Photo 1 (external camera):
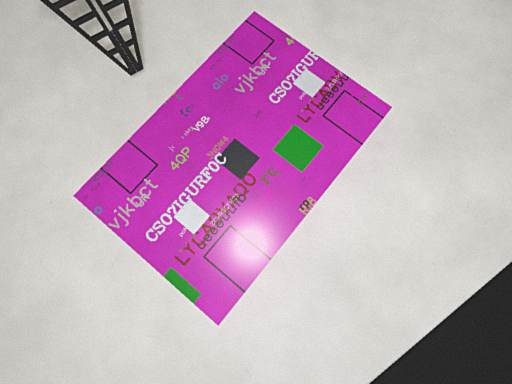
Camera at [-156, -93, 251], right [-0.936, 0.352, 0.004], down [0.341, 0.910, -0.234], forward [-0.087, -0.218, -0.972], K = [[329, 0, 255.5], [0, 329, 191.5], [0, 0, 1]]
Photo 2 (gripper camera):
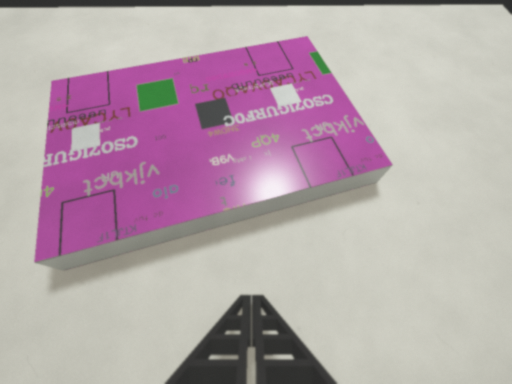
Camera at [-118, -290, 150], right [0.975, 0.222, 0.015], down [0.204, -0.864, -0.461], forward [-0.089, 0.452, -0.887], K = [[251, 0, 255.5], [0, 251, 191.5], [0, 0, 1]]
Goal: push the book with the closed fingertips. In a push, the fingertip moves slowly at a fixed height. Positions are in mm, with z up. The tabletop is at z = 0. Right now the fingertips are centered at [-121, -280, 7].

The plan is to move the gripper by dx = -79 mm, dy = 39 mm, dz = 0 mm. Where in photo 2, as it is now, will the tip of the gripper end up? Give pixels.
[143, 201]

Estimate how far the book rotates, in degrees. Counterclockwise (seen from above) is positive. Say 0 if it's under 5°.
-15
